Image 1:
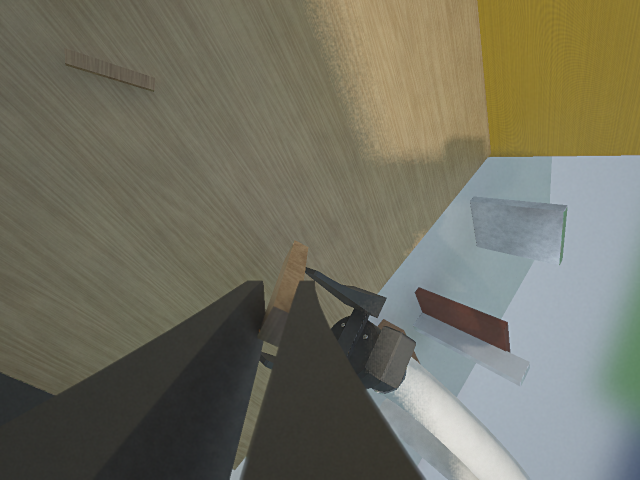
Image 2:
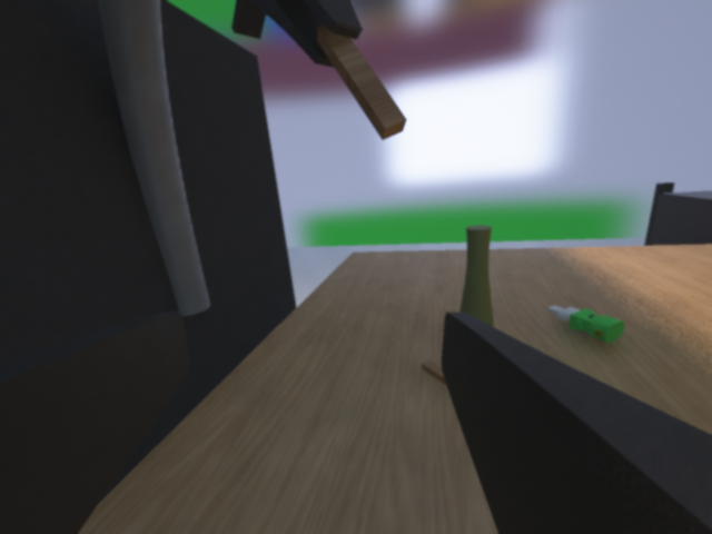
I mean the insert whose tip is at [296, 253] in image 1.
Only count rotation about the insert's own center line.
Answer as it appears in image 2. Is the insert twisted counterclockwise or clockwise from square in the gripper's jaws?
counterclockwise

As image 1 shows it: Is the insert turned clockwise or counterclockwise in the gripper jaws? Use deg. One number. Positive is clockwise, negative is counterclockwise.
28
